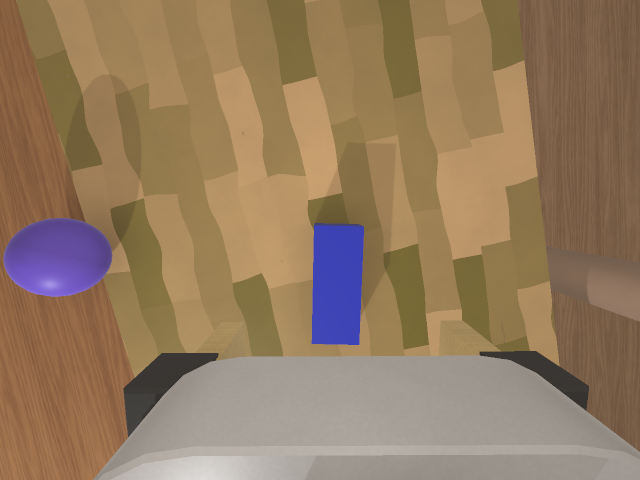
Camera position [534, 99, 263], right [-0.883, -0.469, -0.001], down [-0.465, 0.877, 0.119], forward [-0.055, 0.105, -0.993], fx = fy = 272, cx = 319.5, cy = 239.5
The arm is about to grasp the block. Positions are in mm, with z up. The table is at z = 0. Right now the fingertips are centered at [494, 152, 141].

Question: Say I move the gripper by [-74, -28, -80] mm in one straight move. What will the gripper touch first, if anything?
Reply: Nothing

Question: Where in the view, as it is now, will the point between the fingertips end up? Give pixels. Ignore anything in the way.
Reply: [435, 305]

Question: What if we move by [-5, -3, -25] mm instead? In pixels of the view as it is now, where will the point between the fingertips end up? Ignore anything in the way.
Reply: [348, 321]

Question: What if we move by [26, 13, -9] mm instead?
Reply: [283, 333]

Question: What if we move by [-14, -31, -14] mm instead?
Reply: [392, 292]
